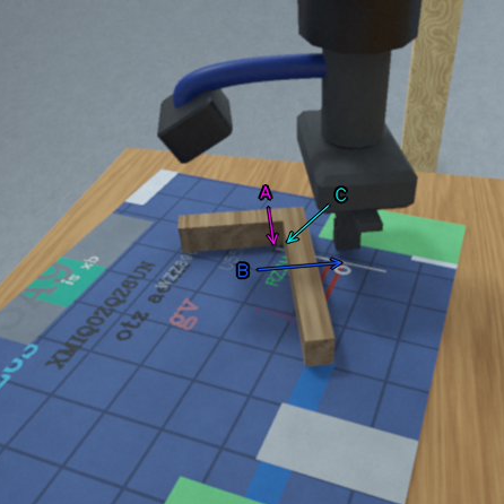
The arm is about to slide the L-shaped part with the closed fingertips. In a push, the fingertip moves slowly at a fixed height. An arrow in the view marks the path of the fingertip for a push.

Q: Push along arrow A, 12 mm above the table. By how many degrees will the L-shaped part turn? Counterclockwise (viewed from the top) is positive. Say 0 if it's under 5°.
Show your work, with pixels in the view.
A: The push goes from [268, 207] to [273, 243].
In the view, it goes mostly down.
The center of mass is at [277, 259].
The push's line passes through the center of mass.
Pushing down, through the center of mass, slides it with almost no turn.
Answer: 0
